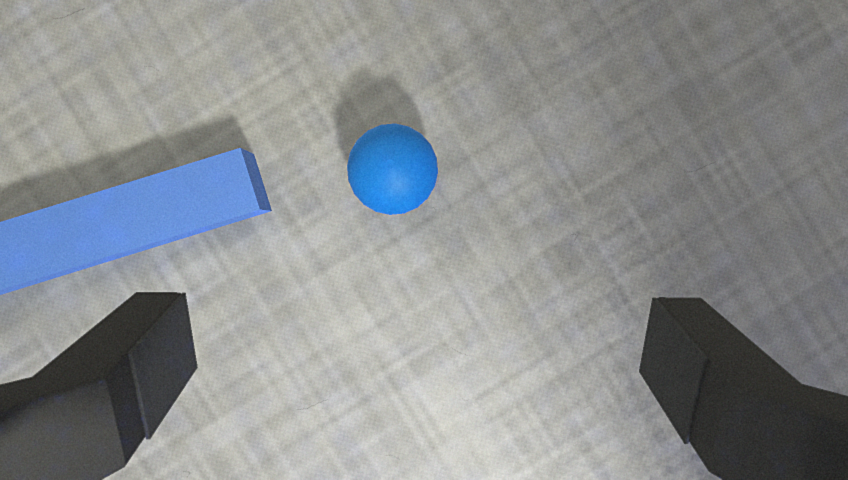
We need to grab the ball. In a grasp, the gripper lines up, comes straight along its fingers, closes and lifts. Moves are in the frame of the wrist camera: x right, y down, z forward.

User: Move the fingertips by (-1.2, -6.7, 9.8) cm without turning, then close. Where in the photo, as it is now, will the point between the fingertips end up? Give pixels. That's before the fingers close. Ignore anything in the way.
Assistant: (389, 119)

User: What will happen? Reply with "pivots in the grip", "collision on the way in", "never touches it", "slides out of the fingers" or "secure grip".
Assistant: slides out of the fingers
